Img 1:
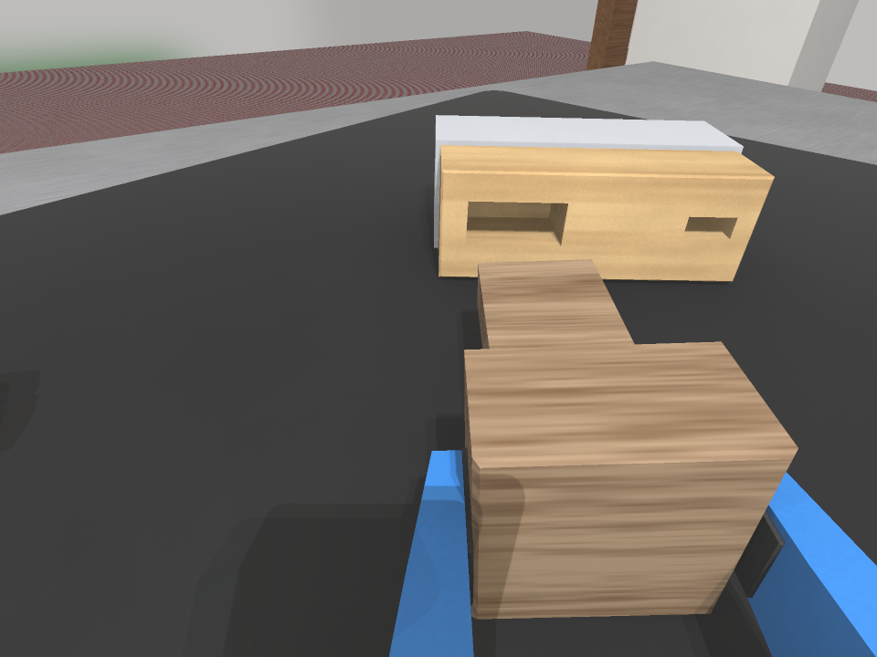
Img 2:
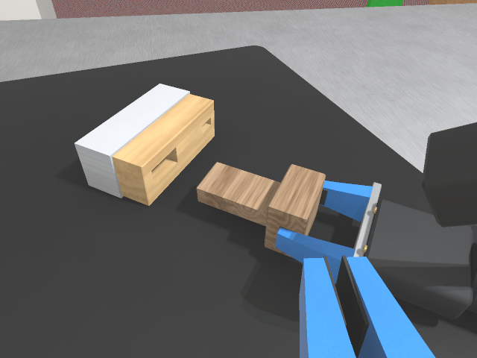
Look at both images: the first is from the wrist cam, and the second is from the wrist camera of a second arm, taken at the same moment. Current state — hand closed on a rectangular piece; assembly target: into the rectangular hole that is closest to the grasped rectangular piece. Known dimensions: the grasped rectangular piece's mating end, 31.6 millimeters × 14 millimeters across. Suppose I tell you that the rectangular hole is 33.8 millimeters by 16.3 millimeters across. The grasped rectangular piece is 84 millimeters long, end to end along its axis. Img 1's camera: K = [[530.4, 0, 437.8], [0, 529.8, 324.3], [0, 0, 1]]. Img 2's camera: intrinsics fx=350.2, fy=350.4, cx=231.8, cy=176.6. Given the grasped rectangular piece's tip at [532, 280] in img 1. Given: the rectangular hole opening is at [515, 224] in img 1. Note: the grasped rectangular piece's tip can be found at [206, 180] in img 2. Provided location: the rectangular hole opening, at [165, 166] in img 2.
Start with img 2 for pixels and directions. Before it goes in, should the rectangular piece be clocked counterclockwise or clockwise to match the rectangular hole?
clockwise

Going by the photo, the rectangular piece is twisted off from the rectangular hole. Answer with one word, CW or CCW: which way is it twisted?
CCW

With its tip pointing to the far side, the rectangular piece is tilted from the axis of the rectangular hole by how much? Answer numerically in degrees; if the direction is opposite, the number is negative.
0
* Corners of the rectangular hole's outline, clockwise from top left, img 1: [468, 201], [568, 203], [560, 246], [465, 244]
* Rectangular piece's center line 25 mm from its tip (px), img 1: [547, 332]
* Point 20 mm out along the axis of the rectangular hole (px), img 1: [523, 251]
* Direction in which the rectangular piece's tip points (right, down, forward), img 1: [-0.01, -0.58, 0.81]
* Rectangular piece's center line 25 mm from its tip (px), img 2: [235, 190]
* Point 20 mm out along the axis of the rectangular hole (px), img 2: [186, 173]
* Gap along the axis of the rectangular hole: 38 mm
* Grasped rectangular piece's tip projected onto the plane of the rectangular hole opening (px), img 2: [165, 166]
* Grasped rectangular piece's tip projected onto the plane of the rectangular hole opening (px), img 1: [515, 224]
